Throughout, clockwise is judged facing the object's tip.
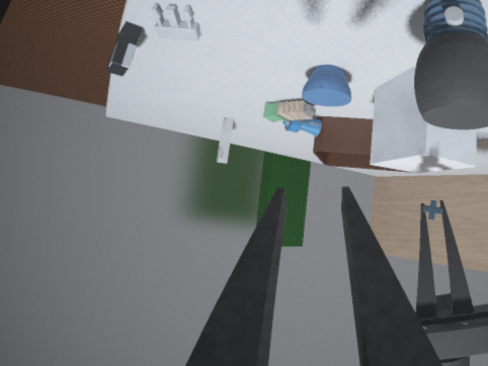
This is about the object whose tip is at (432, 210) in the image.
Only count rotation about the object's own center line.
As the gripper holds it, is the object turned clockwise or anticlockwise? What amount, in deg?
Clockwise, 17 deg
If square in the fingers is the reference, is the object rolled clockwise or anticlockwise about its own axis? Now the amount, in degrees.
Clockwise, 17 deg
